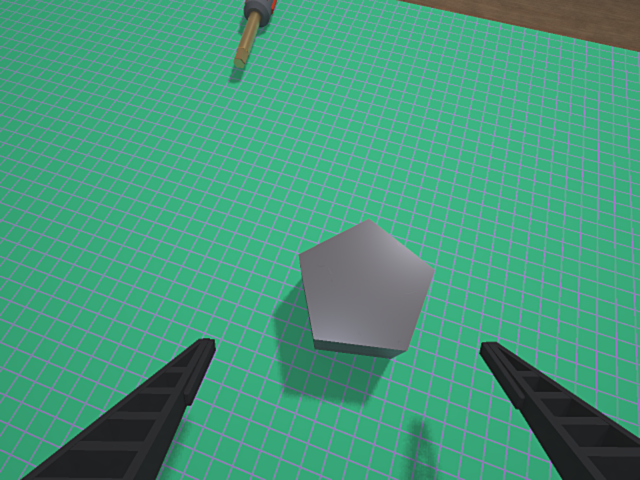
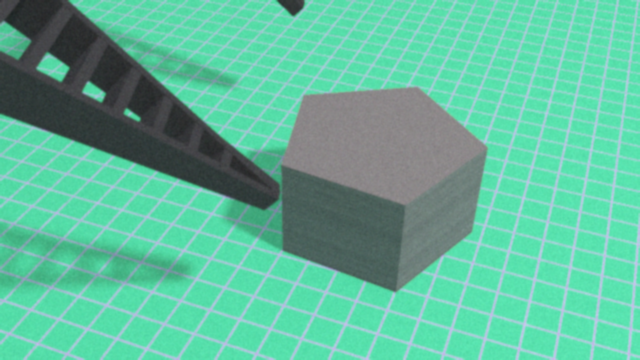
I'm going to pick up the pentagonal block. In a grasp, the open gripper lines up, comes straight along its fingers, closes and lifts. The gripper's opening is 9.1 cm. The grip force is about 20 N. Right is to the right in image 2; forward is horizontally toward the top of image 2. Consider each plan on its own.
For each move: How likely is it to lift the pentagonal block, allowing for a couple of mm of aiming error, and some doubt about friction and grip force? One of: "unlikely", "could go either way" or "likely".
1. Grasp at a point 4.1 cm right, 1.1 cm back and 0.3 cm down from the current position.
unlikely
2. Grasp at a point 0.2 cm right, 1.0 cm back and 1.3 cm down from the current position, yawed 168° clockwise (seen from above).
unlikely
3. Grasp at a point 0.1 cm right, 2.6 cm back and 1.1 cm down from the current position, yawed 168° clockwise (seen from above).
unlikely
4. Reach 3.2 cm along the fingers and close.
likely
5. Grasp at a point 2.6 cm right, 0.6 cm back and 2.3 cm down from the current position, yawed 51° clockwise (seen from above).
likely
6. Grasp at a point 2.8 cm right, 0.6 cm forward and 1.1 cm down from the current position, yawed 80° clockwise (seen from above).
could go either way
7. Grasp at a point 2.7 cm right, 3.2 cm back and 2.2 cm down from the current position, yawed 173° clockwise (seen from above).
unlikely
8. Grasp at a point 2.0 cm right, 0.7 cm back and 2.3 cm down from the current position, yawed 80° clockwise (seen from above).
likely
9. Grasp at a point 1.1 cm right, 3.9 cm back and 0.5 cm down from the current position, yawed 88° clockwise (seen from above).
unlikely
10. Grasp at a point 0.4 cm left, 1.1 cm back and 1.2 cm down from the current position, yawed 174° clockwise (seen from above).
unlikely
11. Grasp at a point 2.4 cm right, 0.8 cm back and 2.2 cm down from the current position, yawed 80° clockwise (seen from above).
likely
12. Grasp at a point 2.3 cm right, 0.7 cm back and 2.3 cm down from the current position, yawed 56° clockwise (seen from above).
likely
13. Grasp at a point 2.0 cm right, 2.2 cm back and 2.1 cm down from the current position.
likely
